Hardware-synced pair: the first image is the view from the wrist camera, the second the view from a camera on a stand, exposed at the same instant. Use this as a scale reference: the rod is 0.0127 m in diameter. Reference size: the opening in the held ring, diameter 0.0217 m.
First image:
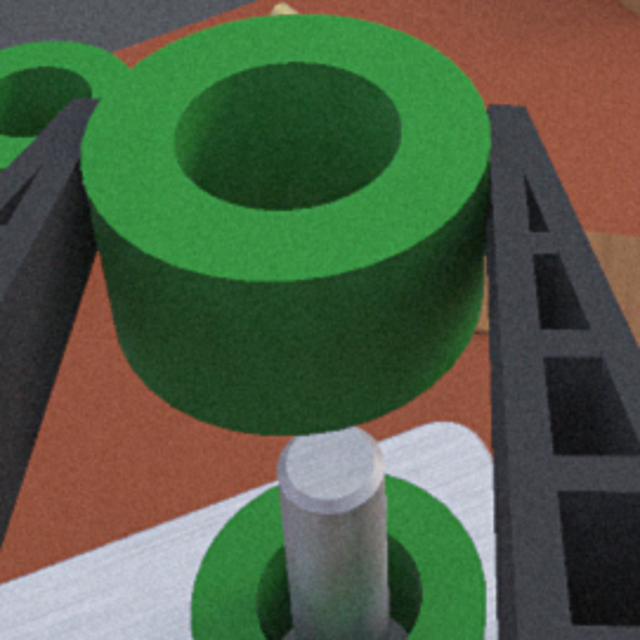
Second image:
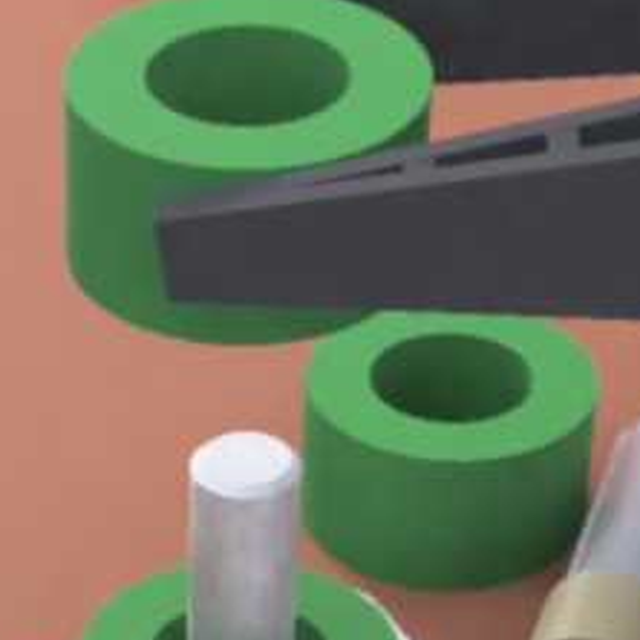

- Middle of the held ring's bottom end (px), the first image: [300, 285]
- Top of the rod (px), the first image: [330, 461]
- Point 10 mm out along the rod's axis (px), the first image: [327, 406]
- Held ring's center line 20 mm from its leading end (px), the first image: [289, 141]
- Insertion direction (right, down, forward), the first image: [-0.02, 0.79, 0.61]
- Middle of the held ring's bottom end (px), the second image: [242, 250]
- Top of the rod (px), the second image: [246, 458]
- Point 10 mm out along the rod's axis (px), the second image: [248, 384]
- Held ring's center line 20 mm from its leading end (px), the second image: [247, 85]
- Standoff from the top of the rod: 28.6 mm
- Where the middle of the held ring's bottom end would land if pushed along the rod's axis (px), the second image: [236, 468]
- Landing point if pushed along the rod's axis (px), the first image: [313, 453]
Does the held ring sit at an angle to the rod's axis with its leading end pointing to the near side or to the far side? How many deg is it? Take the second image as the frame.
0.0°
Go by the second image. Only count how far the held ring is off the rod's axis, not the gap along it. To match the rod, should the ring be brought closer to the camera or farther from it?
Farther
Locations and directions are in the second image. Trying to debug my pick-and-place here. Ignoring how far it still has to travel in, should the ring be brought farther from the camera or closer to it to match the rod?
Farther
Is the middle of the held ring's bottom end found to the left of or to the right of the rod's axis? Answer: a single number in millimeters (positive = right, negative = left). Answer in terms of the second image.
-1.1
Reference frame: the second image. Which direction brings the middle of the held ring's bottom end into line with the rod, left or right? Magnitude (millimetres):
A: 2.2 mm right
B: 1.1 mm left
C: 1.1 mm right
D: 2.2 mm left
C
